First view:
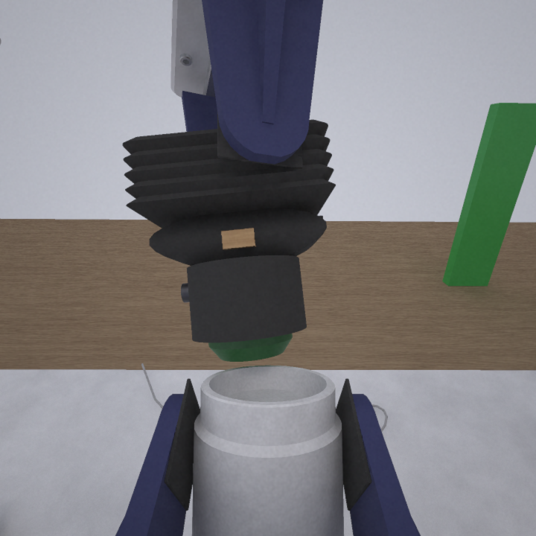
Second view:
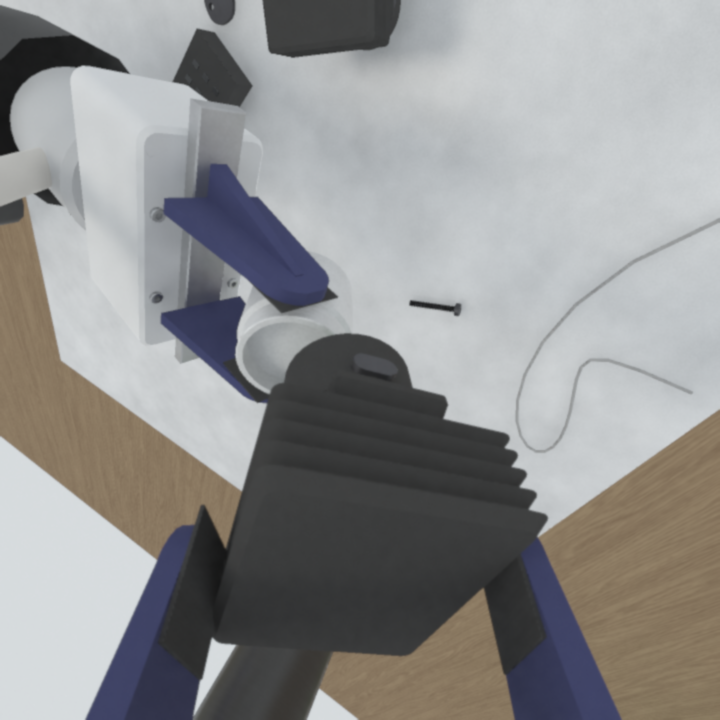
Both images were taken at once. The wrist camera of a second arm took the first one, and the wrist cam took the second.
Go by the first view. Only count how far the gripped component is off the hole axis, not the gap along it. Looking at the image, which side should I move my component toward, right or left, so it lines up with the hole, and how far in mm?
Right, 4.7 mm

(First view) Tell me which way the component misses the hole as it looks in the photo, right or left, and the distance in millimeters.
Left, 4.7 millimeters

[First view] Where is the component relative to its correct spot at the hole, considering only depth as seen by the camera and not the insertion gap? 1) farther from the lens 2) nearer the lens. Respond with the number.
1

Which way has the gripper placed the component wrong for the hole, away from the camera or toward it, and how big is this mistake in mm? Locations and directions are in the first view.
Away from the camera, 16.9 mm.

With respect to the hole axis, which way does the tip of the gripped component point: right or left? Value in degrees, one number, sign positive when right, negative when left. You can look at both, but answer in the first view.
5.9
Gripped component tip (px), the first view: [252, 353]
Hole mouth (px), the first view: [267, 380]
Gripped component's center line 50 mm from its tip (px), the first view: [238, 207]
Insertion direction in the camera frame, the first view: [0.00, 1.00, -0.09]
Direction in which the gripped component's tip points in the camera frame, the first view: [0.10, 0.99, -0.09]
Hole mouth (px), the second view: [292, 362]
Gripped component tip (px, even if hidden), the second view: [347, 371]
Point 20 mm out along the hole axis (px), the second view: [284, 409]
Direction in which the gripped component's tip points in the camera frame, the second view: [-0.05, -0.59, 0.81]
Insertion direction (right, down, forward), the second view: [-0.02, -0.66, 0.75]
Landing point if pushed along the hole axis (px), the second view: [347, 363]
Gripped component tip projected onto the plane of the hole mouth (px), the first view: [252, 365]
